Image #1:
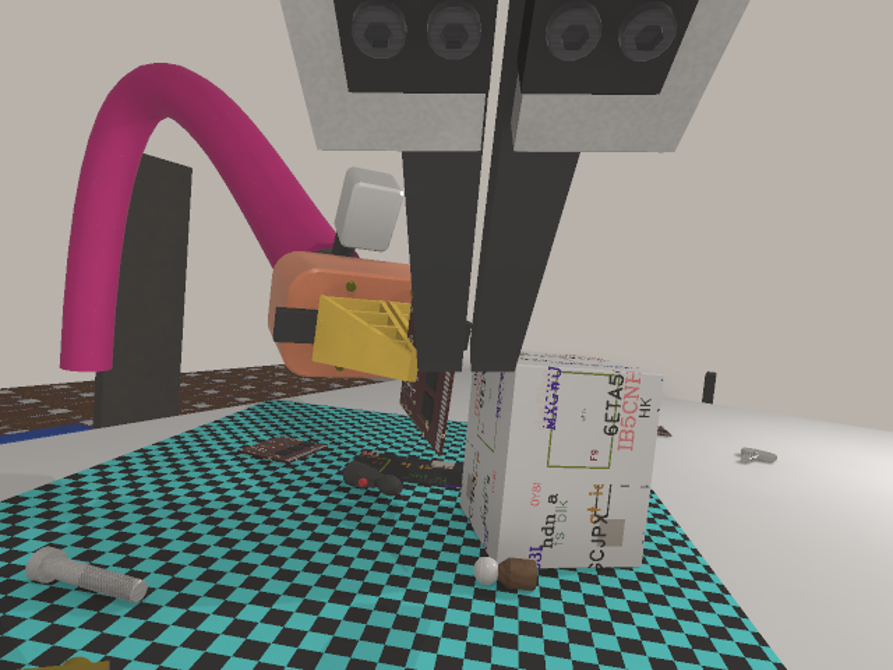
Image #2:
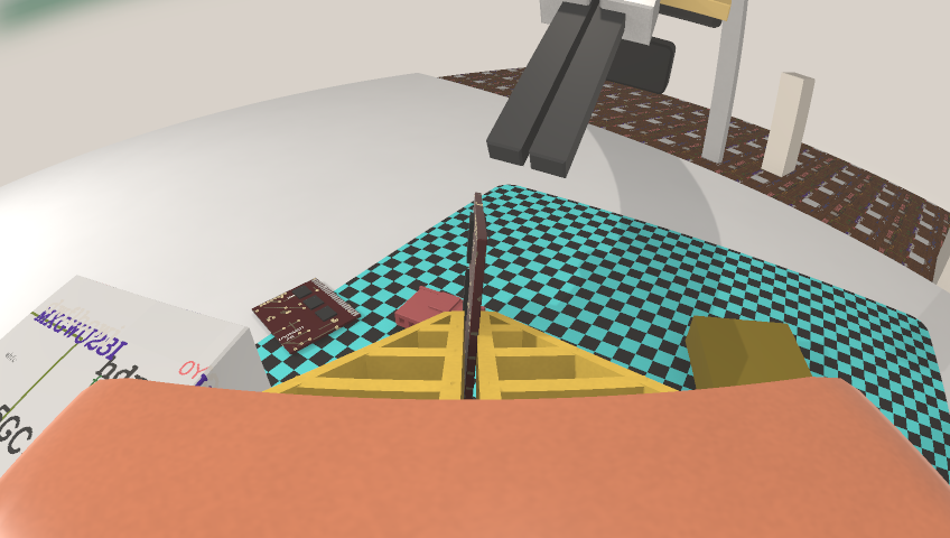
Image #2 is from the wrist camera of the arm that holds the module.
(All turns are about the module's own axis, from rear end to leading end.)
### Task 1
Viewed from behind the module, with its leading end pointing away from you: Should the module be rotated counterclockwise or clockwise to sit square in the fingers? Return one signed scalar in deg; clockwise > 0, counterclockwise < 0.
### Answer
-4.5
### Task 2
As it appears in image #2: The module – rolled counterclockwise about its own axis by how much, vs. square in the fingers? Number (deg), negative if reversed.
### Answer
-4.5
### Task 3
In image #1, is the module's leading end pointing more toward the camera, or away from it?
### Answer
Toward
